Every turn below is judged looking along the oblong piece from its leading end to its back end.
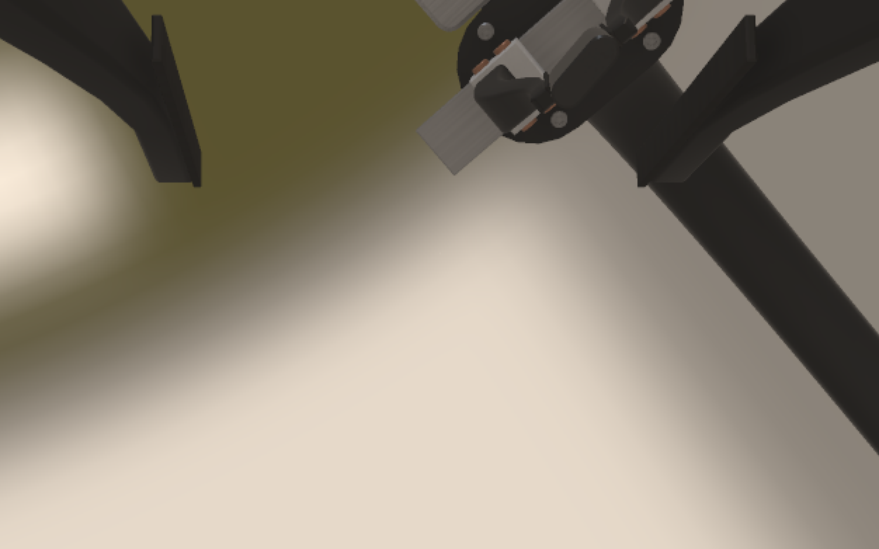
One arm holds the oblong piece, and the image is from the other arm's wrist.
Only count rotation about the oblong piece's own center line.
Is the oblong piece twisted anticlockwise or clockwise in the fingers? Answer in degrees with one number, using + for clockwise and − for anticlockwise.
-9
